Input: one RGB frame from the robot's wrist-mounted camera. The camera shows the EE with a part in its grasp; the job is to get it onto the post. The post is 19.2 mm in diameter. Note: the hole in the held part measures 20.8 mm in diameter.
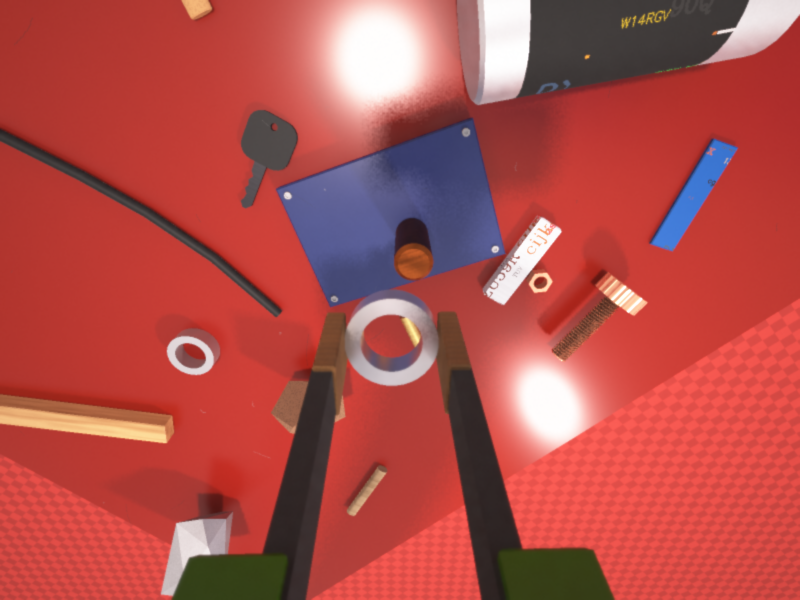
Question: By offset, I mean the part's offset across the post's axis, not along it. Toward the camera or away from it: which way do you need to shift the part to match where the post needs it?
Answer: Toward

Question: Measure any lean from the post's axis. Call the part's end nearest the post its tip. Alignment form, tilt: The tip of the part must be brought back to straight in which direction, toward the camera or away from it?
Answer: The tip must be brought back 7.9° toward the camera.

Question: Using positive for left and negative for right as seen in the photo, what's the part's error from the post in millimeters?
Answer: +9 mm
